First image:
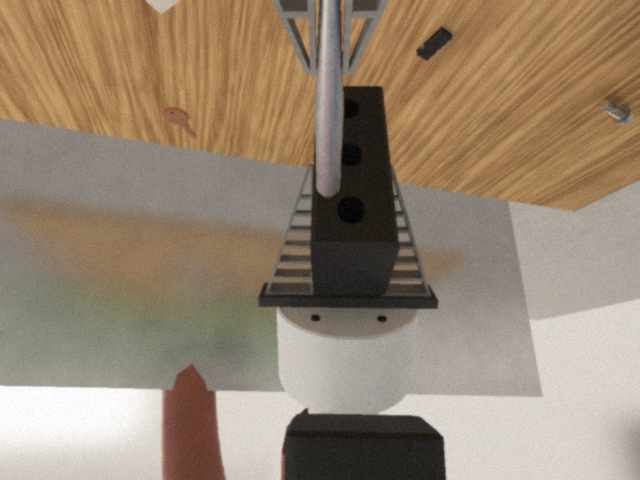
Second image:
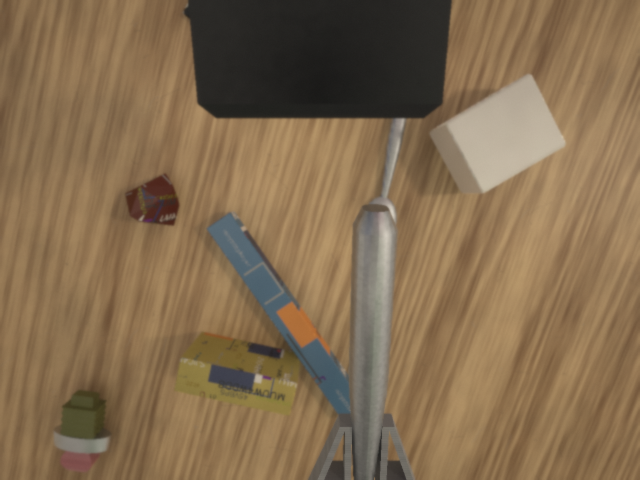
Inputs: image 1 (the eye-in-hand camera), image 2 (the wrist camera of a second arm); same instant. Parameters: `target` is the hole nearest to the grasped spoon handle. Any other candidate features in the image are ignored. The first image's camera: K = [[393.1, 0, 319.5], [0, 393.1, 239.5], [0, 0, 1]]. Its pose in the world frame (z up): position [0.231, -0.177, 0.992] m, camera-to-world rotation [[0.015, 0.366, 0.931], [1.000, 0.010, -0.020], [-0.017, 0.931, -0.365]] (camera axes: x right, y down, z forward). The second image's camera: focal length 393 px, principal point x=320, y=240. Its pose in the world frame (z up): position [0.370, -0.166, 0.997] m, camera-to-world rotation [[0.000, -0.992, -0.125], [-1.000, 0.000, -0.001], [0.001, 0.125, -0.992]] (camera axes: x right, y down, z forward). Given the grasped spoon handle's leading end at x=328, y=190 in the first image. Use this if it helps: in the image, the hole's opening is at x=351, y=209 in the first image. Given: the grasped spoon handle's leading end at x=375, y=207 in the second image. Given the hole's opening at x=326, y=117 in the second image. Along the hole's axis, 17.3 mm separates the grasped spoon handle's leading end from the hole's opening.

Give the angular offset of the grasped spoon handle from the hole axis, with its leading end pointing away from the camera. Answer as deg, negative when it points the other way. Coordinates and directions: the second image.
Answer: 0.0
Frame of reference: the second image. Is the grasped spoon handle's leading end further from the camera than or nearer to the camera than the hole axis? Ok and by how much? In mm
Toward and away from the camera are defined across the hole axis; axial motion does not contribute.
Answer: 2.7 mm nearer
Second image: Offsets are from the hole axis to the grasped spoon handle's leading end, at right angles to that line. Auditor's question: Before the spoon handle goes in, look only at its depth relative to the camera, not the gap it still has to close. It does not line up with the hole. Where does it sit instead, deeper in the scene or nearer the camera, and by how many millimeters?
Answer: Nearer the camera, 2.7 mm
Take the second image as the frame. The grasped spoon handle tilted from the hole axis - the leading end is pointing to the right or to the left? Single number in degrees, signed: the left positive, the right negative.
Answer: 0.0
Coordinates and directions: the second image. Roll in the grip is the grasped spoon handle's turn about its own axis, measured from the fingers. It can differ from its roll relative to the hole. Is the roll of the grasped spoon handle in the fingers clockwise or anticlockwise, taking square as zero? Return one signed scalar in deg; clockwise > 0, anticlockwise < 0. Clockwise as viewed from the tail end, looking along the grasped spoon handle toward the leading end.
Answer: 0.0
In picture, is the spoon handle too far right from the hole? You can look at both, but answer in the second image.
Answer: Yes
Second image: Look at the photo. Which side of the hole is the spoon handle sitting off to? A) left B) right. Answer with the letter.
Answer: B
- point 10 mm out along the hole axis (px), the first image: x=352, y=195
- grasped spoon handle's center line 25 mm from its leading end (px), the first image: x=328, y=142
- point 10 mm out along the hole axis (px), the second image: x=326, y=168
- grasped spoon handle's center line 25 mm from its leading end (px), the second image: x=370, y=318
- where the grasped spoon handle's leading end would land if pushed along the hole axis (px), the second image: x=379, y=117
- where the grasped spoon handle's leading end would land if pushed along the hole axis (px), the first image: x=328, y=216
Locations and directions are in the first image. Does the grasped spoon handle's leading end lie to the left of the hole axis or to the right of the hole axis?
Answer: left
